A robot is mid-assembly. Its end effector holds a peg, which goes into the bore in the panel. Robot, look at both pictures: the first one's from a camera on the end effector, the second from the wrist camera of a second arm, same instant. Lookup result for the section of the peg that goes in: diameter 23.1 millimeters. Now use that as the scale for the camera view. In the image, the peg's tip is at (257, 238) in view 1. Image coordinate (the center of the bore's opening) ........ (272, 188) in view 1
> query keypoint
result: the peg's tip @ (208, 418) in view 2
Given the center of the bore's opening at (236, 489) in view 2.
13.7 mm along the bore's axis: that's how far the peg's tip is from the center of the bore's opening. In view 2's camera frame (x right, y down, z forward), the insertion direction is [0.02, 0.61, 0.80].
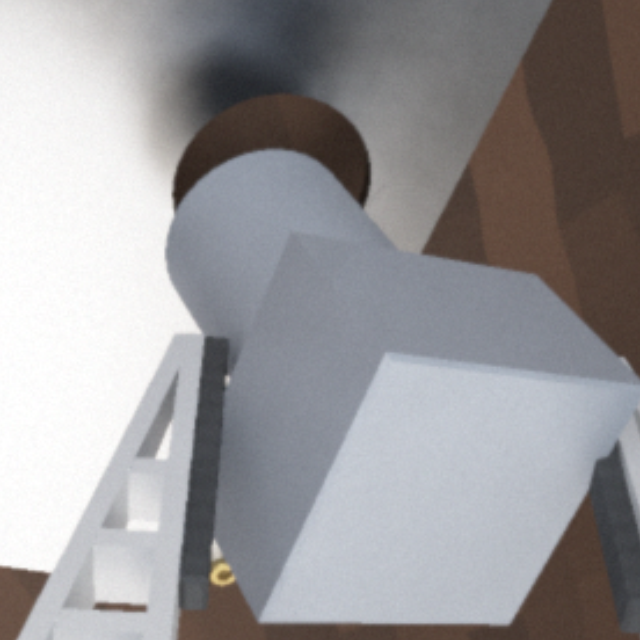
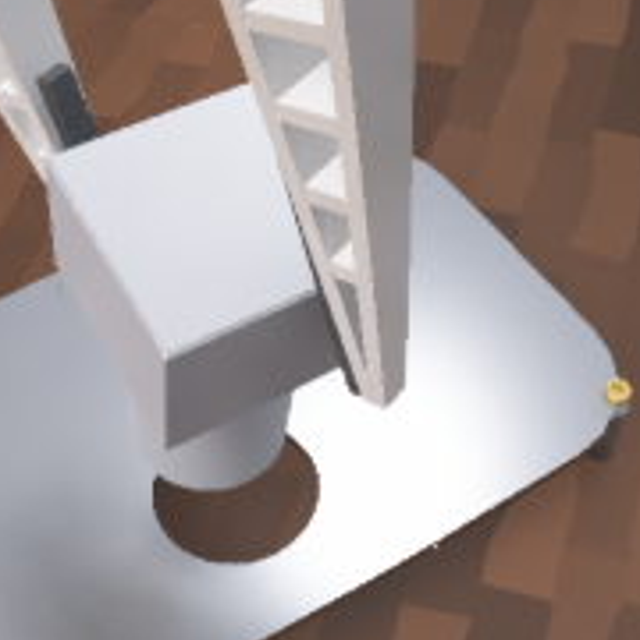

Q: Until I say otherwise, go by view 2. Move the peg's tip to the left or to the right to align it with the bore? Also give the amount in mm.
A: 2.3 mm right
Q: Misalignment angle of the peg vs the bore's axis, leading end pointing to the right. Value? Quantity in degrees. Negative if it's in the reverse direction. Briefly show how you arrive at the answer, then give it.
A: Leading end at (208, 418)
50 mm back along its center line: (223, 203)
If it were straight, that would be at (164, 170)
The difference has a component of 52.7 px to the right
At about 8.98 px/mm, that's 52.7 / 8.98 = 5.9 mm
Its back end leans asin(5.9 / 50) = 7° that way, so its leading end points to the left
Answer: -7
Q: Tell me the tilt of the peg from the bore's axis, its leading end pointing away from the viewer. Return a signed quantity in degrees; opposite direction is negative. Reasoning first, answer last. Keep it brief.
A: If it were straight, the peg would be seen about 35° from end-on
It's seen about 28° from end-on
Its back end leans 35 - 28 = 7° toward the viewer, so its leading end points away from the viewer
Answer: 7
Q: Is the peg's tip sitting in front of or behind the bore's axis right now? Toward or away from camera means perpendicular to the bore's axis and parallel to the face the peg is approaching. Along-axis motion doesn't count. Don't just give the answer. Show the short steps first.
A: View 2: leading end at (208, 418), bore at (236, 489)
View 1: leading end at (257, 238), bore at (272, 188)
Let g be the gap along the axis, d the offset away from view 2's camera, and s the offset to the right in view 2
s ≈ -2.3 mm
In view 2 it looks 10.9 mm out along the axis: 0.52 g + 0.86 d + 0.01 s = 10.9
In view 1 it looks 4.7 mm out along the axis: 0.53 g - 0.76 d - 0.37 s = 4.7
Solving: g = 13.6 mm, d = 4.5 mm
Answer: Behind
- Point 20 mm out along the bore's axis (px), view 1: (309, 272)
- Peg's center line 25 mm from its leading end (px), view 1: (344, 354)
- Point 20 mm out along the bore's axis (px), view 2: (224, 416)
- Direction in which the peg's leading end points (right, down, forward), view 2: [-0.12, 0.52, 0.84]
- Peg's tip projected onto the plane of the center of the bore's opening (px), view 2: (217, 467)
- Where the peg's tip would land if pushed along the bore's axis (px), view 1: (235, 182)
